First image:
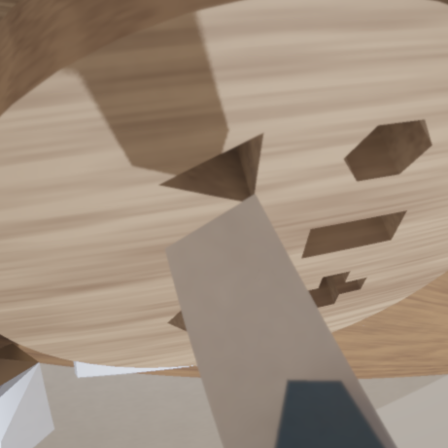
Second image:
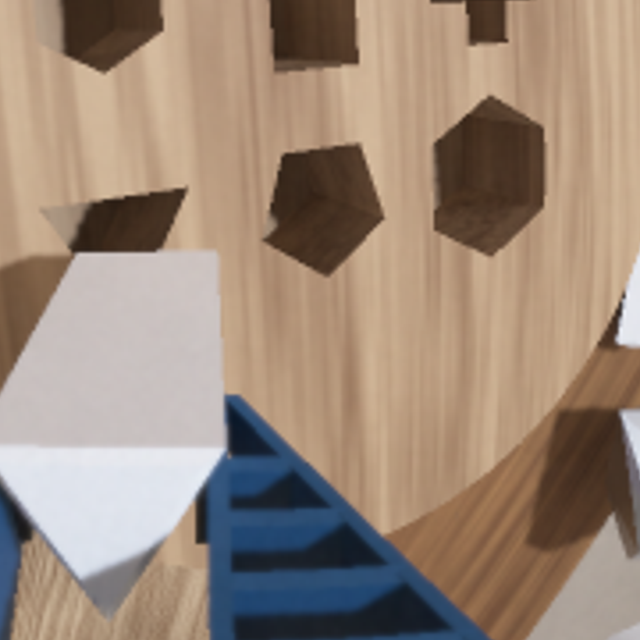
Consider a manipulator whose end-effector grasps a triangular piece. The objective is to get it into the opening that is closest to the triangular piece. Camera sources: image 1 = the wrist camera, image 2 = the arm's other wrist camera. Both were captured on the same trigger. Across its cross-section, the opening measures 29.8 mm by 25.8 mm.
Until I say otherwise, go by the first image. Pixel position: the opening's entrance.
(225, 175)
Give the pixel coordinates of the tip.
(223, 237)
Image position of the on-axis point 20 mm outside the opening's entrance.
(243, 243)
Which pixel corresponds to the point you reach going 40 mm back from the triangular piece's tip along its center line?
(278, 368)
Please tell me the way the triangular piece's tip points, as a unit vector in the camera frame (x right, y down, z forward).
[-0.36, -0.46, 0.81]
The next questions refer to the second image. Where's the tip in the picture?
(148, 288)
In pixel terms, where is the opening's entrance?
(119, 241)
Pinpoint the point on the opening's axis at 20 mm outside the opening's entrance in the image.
(151, 267)
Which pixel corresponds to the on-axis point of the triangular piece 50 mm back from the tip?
(123, 404)
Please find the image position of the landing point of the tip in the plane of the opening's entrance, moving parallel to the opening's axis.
(121, 263)
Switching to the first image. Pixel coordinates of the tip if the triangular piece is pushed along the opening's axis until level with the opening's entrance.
(208, 177)
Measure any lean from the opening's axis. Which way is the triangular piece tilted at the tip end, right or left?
Left
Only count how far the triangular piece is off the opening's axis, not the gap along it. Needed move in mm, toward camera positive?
-0.9 mm
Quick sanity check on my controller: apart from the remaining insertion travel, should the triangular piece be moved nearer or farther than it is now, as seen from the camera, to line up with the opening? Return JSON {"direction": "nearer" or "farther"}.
{"direction": "farther"}
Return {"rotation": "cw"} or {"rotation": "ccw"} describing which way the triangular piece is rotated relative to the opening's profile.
{"rotation": "cw"}
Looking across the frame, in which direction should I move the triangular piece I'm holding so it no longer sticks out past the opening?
To the right.
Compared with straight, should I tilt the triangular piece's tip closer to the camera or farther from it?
Closer to the camera.
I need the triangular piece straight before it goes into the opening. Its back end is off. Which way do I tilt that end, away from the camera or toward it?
Away from the camera.
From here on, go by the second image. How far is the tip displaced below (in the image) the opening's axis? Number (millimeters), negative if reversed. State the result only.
4.4
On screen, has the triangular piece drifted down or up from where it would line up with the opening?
Down
